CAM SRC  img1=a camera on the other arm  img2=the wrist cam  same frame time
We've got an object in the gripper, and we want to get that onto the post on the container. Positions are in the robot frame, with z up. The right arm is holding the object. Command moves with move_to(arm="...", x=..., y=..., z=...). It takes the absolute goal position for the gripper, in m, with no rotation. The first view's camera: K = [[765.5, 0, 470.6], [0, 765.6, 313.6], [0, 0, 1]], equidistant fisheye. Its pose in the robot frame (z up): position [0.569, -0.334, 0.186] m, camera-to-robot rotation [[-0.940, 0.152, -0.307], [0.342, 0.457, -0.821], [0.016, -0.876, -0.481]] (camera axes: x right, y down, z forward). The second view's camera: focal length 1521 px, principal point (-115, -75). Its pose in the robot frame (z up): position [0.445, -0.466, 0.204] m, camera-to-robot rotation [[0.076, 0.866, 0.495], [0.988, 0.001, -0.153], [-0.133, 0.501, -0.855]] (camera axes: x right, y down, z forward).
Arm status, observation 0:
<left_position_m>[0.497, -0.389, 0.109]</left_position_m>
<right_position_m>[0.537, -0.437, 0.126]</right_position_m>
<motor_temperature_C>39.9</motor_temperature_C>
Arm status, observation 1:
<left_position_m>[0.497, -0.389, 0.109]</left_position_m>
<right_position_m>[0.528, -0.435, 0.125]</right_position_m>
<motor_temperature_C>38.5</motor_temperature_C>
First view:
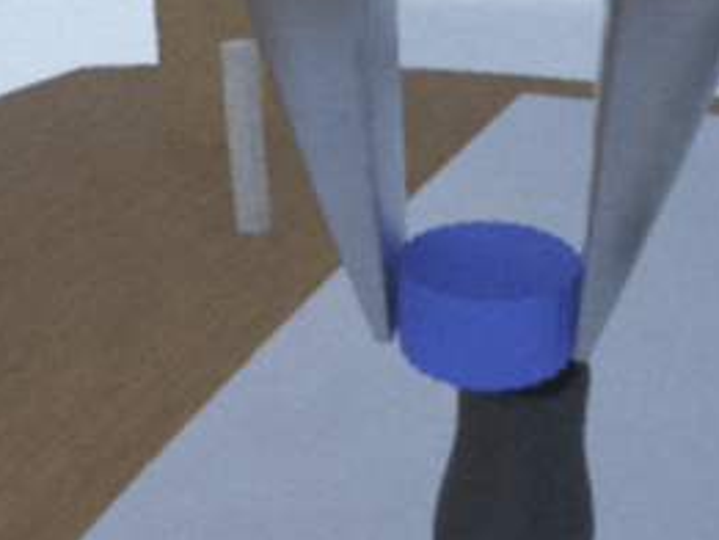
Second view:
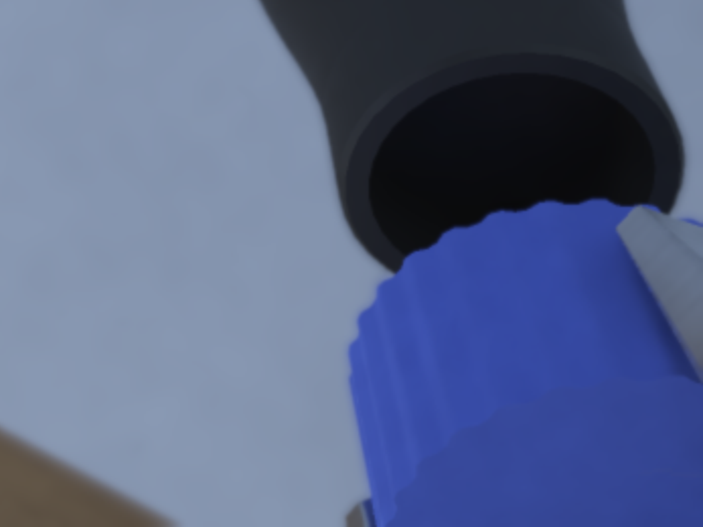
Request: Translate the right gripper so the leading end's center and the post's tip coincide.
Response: move_to(arm="right", x=0.519, y=-0.438, z=0.116)
